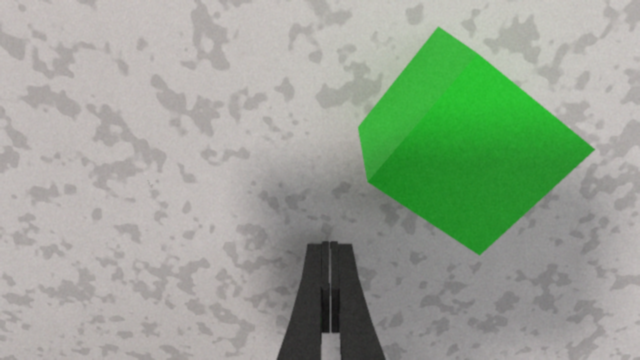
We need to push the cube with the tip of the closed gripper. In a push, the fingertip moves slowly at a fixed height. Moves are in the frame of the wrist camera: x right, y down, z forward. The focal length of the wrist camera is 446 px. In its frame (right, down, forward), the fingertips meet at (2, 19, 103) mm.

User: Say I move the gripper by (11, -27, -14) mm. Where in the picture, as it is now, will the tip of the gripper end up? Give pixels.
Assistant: (387, 140)

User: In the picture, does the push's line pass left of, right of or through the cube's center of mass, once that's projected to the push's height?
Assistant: Left of it

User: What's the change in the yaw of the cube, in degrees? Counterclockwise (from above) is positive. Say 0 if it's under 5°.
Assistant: -27
